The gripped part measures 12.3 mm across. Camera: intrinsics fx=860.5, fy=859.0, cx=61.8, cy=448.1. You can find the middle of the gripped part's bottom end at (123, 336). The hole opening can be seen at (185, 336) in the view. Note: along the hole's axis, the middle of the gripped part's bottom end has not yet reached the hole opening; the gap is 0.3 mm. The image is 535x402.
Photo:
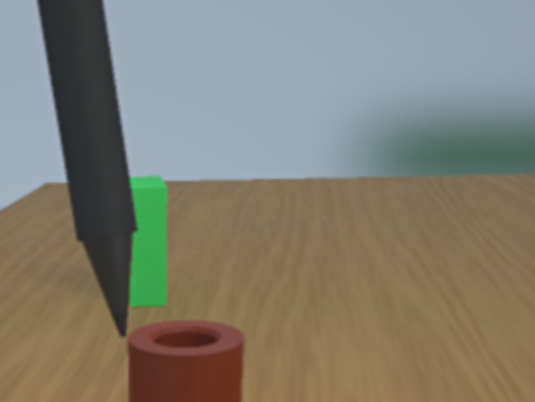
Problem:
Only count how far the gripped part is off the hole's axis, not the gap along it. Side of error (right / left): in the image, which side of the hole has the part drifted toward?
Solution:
Left
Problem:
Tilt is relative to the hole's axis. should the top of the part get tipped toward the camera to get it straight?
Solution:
yes
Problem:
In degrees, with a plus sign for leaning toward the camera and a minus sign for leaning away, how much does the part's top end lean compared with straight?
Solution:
-12°
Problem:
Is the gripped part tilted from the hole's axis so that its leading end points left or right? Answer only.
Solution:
Right
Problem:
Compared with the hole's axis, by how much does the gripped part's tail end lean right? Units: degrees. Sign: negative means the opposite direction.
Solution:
-8
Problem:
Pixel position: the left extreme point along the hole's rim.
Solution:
(153, 337)
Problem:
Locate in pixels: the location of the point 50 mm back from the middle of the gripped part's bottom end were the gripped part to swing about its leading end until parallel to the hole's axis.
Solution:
(117, 68)
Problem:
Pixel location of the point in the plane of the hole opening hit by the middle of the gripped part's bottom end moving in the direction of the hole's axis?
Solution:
(123, 338)
